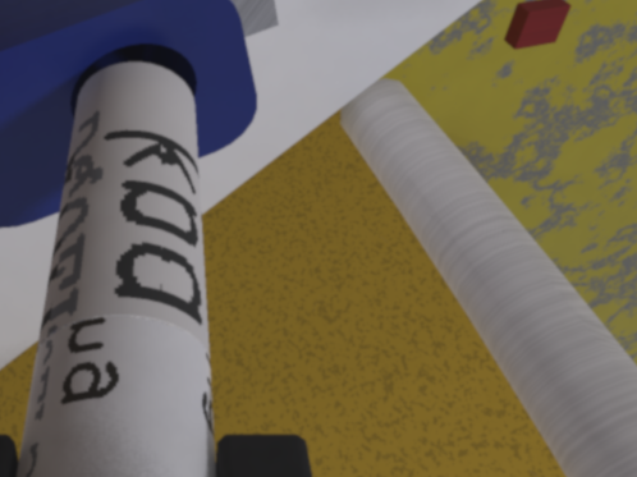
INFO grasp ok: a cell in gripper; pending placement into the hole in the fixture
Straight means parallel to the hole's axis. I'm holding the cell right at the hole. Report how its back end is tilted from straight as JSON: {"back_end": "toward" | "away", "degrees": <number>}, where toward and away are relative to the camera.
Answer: {"back_end": "toward", "degrees": 4.4}
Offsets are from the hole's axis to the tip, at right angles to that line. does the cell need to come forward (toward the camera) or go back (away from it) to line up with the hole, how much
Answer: back, 1.8 mm
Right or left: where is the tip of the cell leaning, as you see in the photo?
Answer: right
